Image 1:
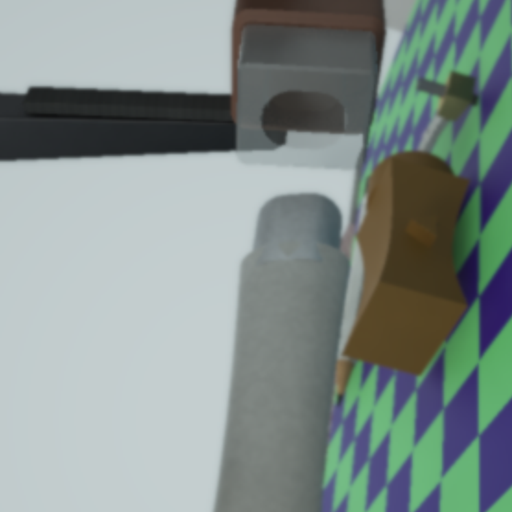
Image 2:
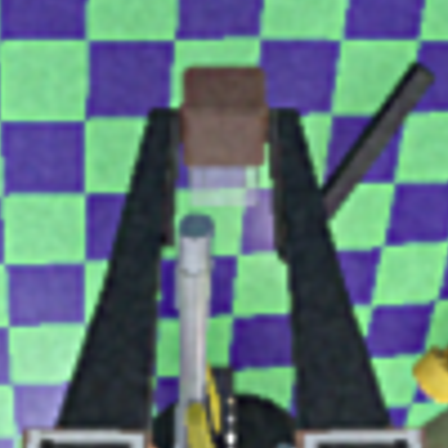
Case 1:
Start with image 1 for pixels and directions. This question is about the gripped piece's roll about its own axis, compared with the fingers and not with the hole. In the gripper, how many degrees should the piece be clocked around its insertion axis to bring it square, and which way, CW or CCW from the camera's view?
12° CW
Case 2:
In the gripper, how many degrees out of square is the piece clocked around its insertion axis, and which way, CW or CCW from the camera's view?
12° CCW
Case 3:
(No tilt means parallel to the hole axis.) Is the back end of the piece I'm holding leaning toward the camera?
No.
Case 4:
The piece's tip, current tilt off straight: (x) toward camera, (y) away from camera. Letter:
x
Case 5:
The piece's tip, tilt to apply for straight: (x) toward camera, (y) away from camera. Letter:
y
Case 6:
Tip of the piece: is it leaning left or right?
Right.
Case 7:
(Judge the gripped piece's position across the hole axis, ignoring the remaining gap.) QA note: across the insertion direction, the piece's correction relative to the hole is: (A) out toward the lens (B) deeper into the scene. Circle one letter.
A
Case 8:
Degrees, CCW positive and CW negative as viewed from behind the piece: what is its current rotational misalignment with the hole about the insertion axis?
12°
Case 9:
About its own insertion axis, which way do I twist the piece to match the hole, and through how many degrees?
Clockwise, through 12 degrees.
